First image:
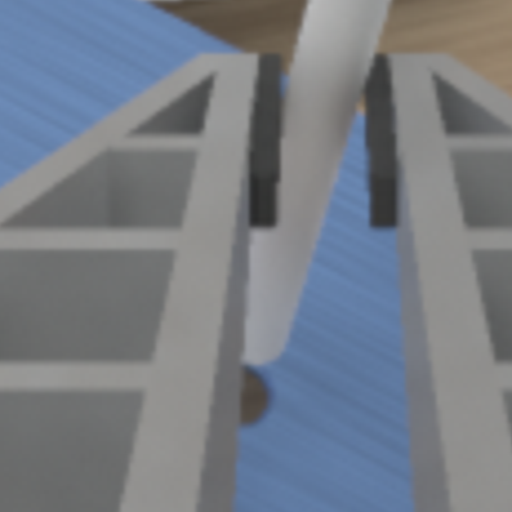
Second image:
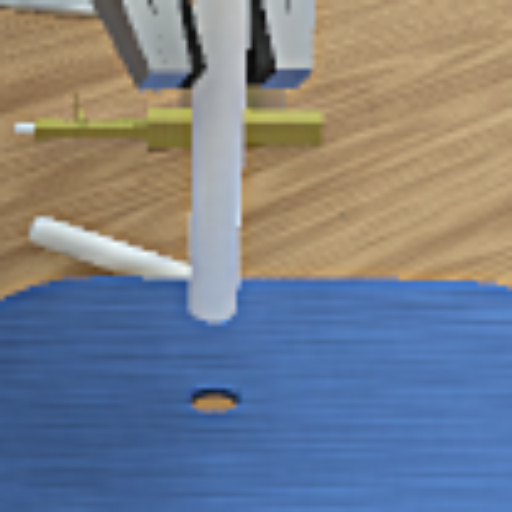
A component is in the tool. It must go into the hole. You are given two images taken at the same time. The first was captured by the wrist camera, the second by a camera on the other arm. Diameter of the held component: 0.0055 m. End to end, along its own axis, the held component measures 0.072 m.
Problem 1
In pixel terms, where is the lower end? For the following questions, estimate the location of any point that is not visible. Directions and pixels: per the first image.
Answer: (252, 340)
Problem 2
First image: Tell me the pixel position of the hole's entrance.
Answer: (237, 392)
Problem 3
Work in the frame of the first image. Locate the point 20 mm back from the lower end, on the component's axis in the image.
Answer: (291, 201)
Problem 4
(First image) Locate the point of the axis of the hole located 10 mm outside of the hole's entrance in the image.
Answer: (250, 346)
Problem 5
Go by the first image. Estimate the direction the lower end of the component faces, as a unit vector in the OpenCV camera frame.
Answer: [-0.17, 0.69, 0.70]
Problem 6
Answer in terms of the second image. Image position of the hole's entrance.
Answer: (213, 396)
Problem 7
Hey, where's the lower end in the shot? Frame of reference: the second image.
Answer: (212, 313)
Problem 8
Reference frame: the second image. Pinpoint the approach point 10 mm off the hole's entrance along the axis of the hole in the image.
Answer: (212, 324)
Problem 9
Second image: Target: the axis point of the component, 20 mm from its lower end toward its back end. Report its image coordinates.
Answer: (217, 166)
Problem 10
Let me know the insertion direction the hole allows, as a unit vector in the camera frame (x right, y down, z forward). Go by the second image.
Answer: [-0.01, 0.88, 0.47]
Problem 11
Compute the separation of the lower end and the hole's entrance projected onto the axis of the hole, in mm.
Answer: 11.4
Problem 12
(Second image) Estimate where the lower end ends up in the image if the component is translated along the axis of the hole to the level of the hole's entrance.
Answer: (213, 396)
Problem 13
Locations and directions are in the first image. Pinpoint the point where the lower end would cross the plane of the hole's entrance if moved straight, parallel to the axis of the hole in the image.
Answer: (236, 392)
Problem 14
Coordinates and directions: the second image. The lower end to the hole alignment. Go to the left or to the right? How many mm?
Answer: 0.0 mm
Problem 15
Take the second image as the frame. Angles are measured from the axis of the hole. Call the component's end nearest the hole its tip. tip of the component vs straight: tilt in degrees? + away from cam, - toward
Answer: +9°
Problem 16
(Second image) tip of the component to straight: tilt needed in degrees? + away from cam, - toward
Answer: -9°
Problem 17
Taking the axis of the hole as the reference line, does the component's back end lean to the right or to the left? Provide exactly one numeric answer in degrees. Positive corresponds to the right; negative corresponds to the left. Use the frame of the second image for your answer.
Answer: 2
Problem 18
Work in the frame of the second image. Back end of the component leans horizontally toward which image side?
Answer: Right
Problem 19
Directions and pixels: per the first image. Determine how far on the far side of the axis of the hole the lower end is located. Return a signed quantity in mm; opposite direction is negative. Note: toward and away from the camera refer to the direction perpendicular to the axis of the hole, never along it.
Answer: -0.1
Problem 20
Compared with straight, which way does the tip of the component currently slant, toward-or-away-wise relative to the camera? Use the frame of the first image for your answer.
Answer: Toward the camera
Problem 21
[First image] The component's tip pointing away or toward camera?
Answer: toward
